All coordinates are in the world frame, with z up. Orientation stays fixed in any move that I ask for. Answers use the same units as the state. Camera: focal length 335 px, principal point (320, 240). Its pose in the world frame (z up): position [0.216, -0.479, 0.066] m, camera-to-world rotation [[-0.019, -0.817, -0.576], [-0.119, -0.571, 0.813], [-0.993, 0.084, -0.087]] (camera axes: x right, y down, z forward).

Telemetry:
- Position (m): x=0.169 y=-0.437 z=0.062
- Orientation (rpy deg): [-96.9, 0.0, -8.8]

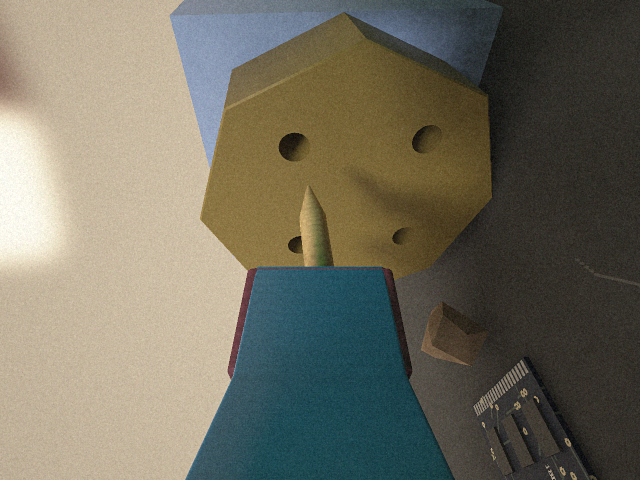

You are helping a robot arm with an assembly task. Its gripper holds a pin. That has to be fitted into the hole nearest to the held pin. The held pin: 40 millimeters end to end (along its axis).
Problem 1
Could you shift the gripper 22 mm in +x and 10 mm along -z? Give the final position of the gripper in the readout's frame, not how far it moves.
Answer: x=0.191 y=-0.437 z=0.052

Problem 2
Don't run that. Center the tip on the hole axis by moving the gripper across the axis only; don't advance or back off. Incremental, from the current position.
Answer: x=0.000 y=0.000 z=0.002
